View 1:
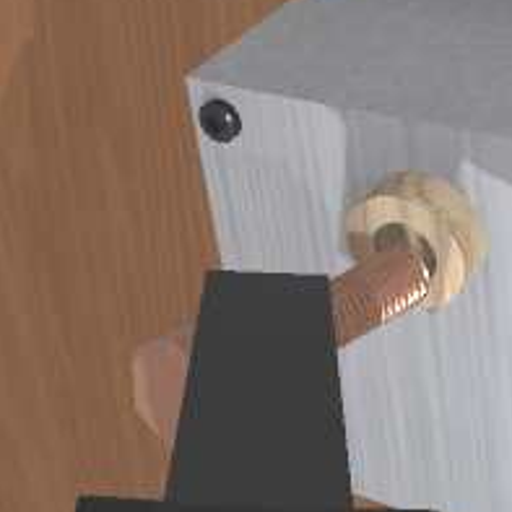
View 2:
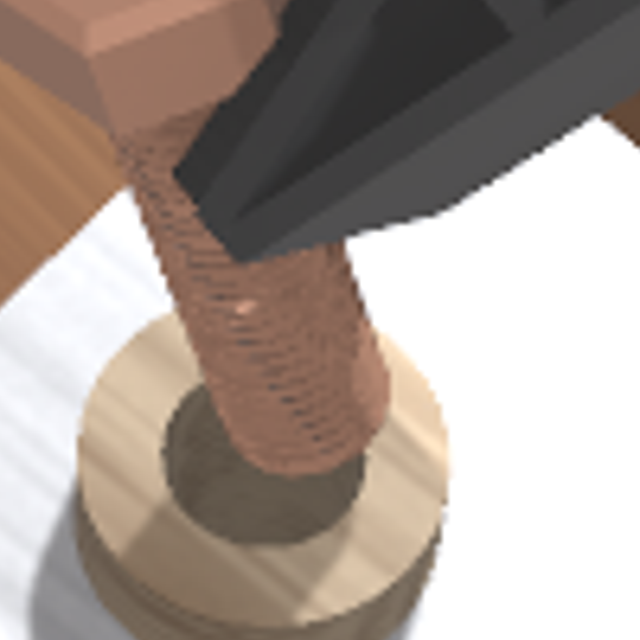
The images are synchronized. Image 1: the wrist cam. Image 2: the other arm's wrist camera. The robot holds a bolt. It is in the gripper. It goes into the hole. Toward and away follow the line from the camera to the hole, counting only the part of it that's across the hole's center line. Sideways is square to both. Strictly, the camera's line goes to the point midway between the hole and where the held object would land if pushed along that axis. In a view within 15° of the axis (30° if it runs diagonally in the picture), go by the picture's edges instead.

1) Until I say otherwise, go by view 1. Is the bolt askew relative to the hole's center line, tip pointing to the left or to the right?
right

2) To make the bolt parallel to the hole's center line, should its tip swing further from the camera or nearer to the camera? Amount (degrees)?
nearer, 5°
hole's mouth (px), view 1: (404, 253)
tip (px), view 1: (405, 274)
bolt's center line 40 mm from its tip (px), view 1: (173, 400)
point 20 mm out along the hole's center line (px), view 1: (319, 344)
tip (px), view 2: (306, 402)
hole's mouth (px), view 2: (264, 455)
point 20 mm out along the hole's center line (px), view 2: (287, 244)
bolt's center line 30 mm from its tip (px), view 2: (175, 38)
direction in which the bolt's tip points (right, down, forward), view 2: [0.21, 0.50, 0.84]
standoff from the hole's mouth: 3.3 mm
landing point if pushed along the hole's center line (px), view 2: (302, 435)
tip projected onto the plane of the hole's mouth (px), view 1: (418, 260)
